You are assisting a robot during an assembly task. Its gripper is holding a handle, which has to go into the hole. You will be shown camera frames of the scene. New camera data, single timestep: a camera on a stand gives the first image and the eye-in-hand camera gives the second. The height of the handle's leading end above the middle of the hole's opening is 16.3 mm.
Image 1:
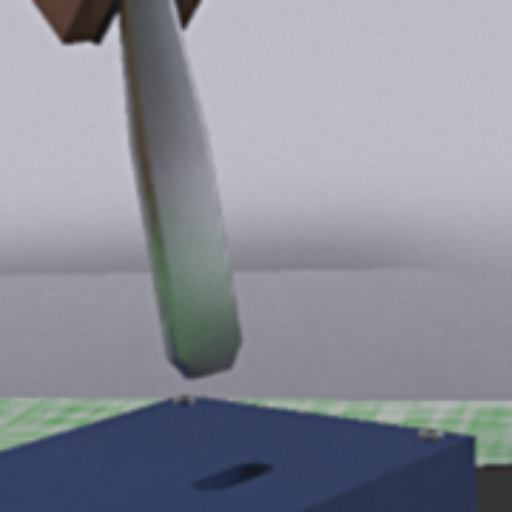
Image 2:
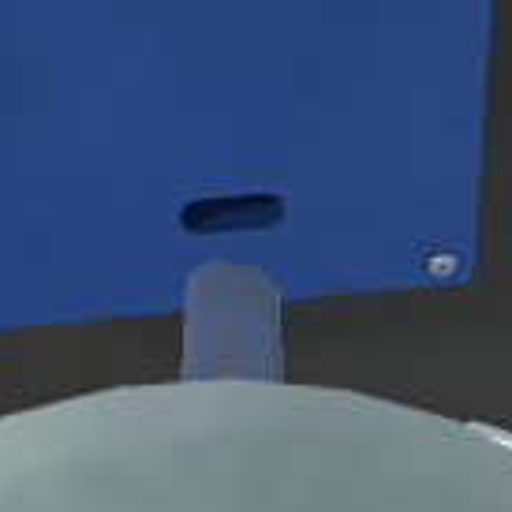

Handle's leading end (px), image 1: (209, 374)
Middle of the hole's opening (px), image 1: (233, 476)
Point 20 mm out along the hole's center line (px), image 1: (225, 352)
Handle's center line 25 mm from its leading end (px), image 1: (182, 216)
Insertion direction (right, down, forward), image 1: [0.05, 0.98, 0.21]
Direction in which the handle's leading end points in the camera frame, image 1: [0.16, 0.97, 0.17]
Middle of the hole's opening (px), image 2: (232, 214)
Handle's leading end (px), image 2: (233, 269)
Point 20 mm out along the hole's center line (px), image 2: (238, 303)
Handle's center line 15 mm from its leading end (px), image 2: (232, 335)
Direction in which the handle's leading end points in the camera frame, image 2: [-0.03, -0.71, 0.71]
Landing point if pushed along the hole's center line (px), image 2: (228, 197)
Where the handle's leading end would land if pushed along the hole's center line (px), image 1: (215, 473)
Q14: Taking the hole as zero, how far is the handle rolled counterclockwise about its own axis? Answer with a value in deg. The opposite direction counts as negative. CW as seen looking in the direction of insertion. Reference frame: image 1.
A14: -16
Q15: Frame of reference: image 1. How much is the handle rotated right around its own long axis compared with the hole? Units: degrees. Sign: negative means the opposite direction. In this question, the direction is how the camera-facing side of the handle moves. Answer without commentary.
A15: -16
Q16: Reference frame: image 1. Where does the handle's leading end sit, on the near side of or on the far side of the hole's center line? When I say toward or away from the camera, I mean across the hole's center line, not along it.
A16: Far side
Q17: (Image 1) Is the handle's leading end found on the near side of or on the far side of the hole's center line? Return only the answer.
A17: Far side
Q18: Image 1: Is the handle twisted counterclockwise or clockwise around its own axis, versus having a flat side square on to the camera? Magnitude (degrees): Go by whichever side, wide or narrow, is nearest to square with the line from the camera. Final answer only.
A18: 31 degrees counterclockwise
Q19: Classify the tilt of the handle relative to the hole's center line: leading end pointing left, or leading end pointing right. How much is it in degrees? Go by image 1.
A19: 6 degrees right
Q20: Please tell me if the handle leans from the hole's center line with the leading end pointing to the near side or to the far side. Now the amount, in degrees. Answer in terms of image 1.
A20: 2 degrees to the near side
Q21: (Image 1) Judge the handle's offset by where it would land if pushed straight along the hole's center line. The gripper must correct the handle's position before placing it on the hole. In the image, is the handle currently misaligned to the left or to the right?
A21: To the left
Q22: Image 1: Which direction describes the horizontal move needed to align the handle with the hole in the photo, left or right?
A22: Right
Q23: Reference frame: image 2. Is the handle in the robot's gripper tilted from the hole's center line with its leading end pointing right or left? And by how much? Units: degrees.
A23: 3 degrees right
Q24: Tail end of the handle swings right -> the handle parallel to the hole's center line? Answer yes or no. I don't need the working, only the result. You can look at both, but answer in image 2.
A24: Yes
